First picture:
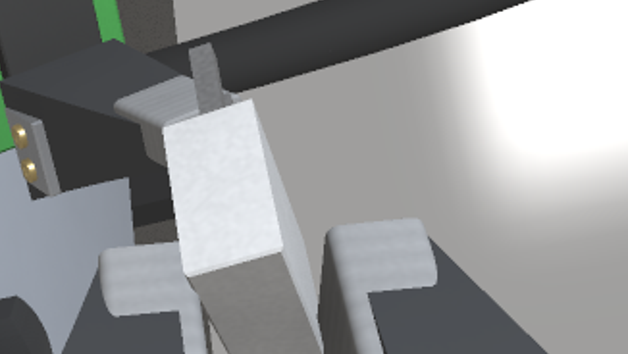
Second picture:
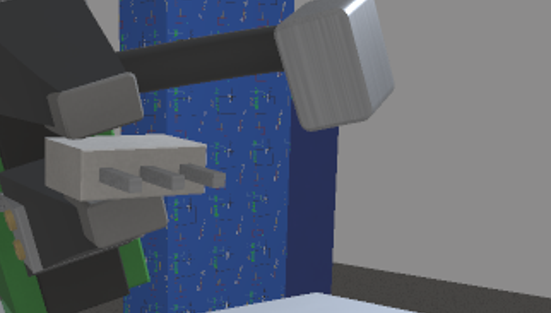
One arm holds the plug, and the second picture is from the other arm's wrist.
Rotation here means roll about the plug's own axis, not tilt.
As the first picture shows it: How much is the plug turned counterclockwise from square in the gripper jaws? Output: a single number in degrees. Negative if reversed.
15.7
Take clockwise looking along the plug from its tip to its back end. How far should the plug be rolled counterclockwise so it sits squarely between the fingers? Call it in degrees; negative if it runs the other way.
15.7
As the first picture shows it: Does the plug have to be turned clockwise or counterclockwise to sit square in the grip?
clockwise
